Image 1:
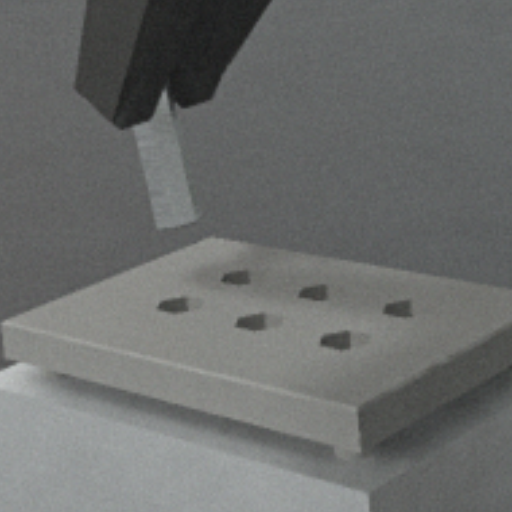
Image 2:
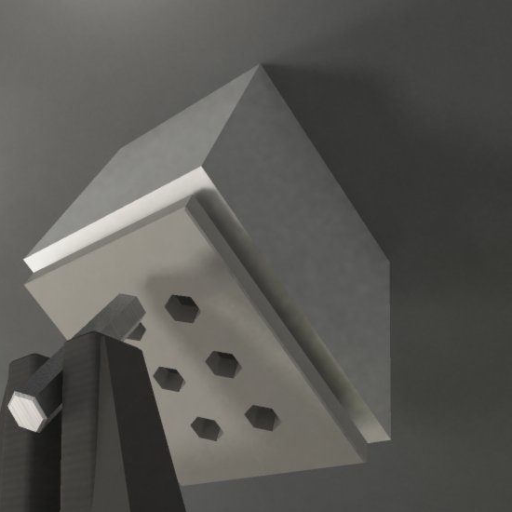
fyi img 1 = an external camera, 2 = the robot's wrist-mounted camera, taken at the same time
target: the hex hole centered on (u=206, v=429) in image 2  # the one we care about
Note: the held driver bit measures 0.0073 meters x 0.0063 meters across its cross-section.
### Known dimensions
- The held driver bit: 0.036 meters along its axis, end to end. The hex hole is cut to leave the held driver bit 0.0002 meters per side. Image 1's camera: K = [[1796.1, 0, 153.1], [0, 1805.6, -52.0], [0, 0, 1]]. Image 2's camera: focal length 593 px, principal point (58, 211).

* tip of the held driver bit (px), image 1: (180, 225)
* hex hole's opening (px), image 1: (345, 340)
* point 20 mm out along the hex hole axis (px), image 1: (333, 195)
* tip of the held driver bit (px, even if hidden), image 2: (129, 308)
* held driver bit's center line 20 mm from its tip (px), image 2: (78, 359)
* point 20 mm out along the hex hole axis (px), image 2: (183, 504)
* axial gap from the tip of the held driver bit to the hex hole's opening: 8.2 mm
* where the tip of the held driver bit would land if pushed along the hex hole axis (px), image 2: (143, 284)
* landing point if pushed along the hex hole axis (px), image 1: (185, 277)

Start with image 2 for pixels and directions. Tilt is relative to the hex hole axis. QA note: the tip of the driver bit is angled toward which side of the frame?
Right

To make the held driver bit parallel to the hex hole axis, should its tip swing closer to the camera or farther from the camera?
closer

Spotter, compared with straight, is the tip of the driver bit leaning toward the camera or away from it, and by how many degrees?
Away from the camera, 7.6°

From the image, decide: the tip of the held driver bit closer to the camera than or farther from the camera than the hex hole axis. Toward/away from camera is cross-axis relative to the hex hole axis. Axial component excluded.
closer

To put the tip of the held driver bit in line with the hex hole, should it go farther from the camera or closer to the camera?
farther

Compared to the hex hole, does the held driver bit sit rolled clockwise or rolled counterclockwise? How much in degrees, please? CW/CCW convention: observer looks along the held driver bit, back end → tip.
0.5 degrees counterclockwise
